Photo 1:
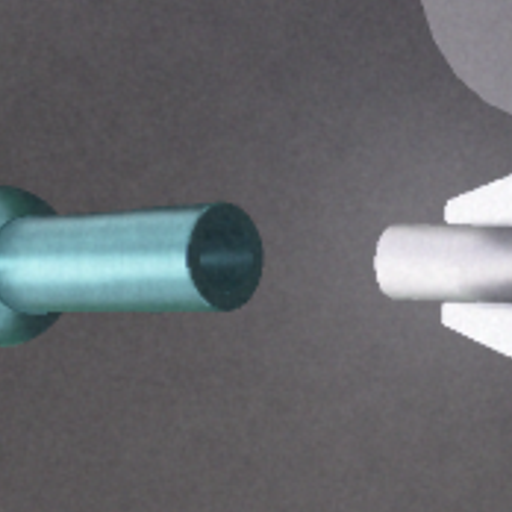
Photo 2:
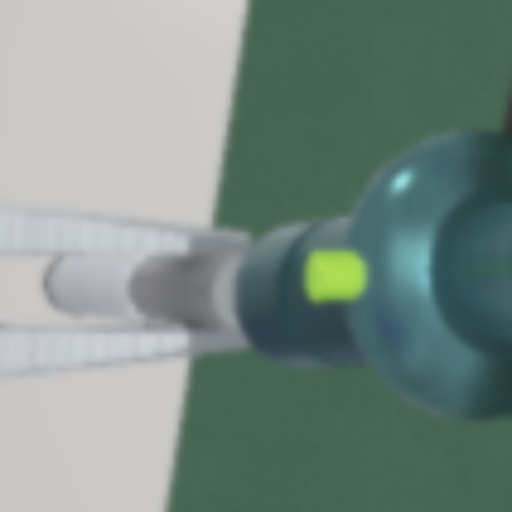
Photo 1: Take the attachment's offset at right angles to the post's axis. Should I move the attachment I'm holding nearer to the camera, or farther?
I should move it farther.

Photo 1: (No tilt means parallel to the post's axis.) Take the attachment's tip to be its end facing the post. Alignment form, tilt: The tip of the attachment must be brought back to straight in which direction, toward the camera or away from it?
The tip must be brought back 3.9° away from the camera.

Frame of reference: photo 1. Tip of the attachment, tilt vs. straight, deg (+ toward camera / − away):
3.9°

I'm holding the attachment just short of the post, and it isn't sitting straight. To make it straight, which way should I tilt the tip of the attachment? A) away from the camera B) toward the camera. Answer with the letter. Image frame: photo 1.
A

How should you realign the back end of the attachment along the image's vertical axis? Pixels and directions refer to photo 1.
Tilt it up

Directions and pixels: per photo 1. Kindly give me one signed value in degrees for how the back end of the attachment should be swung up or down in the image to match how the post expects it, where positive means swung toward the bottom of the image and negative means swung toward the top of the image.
-3.1°

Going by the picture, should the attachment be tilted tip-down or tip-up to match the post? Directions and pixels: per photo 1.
tip-down
